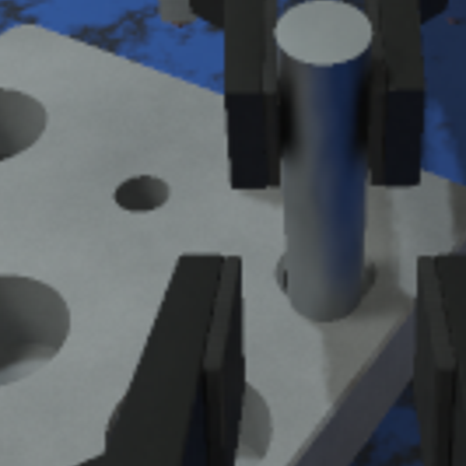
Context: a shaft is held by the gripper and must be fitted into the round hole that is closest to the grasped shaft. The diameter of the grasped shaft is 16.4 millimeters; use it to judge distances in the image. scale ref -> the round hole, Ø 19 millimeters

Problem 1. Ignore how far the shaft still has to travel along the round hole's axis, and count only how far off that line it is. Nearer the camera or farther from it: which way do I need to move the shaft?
Farther from it.
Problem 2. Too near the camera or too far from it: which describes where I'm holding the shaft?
Too near the camera.
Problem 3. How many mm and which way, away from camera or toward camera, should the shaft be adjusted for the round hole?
7.2 mm away from the camera.
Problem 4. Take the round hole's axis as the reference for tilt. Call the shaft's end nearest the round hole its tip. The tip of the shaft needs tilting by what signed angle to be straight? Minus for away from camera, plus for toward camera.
+8°
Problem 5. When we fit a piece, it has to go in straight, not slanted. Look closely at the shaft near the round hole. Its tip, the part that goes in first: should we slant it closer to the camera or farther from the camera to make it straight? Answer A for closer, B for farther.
A
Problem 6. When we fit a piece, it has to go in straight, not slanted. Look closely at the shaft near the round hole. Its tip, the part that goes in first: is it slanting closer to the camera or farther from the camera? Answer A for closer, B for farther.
B
